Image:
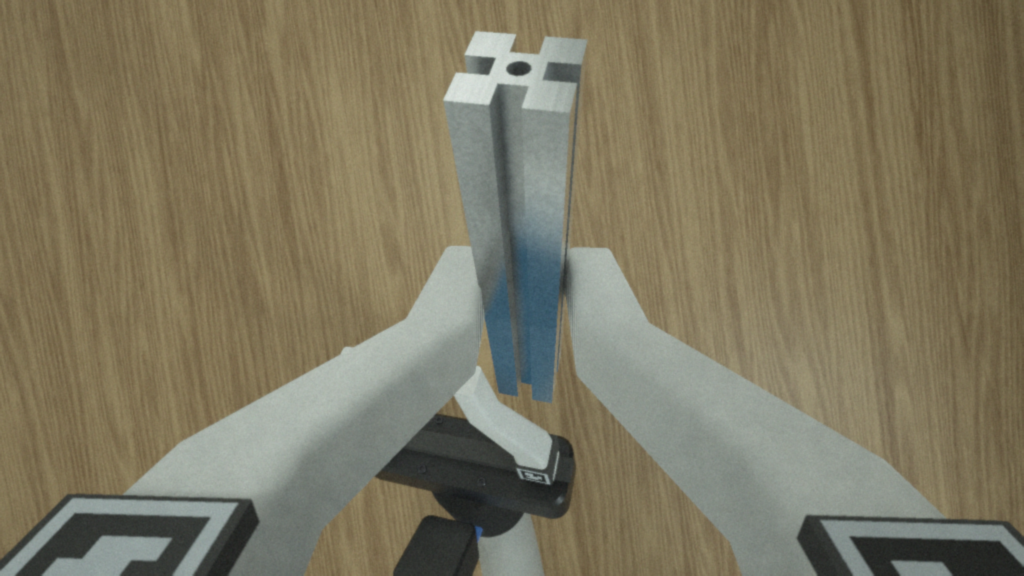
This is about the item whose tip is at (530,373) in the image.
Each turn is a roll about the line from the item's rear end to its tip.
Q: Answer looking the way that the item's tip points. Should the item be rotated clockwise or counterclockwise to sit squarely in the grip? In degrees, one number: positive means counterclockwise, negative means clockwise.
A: 10.7
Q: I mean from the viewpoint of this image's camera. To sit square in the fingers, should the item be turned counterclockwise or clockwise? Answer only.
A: Counterclockwise
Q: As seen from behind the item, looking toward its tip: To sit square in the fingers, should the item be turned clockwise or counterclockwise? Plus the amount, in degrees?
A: 10.7° counterclockwise
